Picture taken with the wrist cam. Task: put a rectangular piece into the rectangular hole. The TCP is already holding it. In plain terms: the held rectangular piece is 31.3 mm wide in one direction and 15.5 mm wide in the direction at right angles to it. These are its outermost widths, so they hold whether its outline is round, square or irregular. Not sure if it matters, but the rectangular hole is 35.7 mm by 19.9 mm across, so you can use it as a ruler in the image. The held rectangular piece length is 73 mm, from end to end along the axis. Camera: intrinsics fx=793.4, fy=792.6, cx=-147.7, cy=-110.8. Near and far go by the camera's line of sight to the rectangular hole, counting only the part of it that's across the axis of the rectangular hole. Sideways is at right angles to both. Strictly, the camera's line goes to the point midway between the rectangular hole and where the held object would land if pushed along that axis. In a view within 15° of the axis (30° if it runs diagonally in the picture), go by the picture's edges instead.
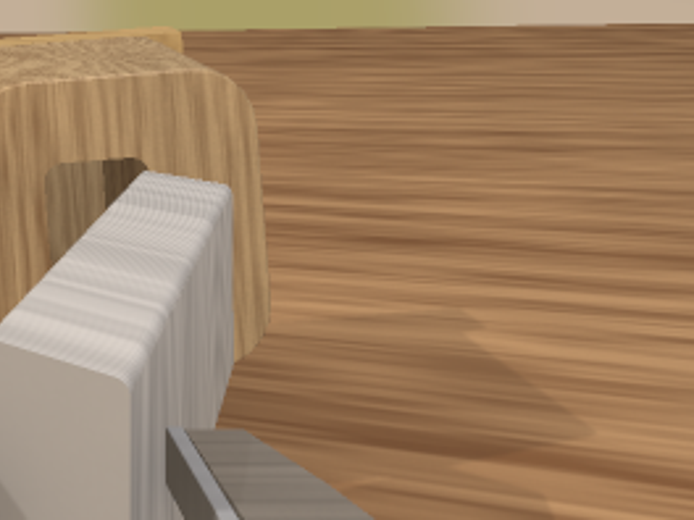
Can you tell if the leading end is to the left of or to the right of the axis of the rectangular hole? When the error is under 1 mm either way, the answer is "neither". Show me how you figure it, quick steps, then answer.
Leading end at (185, 266), rectangular hole at (103, 254)
Gap along the axis ≈ 7.7 mm
Pushed straight in, it lands at (167, 247)
Its miss has a component of 55.7 px to the right
Scale that way ≈ 5.33 px/mm
Offset = 55.7 / 5.33 = 10.5 mm
=> right
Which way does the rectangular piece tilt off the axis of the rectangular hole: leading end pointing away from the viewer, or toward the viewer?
away
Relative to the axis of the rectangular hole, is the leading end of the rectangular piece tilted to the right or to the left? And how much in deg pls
right, 23 degrees
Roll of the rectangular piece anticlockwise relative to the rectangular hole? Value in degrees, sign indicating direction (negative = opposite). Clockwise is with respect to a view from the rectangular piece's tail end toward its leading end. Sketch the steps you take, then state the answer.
Across its leading end, its midline runs from (139, 256) to (232, 277)
Matched to the rectangular hole, that would run from (140, 260) to (232, 273)
So it's rolled about 5° clockwise
=> -5
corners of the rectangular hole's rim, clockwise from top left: (42, 164), (148, 156), (163, 345), (57, 353)
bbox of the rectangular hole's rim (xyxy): [42, 156, 163, 353]
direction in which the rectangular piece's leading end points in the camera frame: [0.54, 0.06, 0.84]
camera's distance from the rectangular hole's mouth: 17.1 cm
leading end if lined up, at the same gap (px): (116, 275)
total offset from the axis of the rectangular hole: 12.2 mm
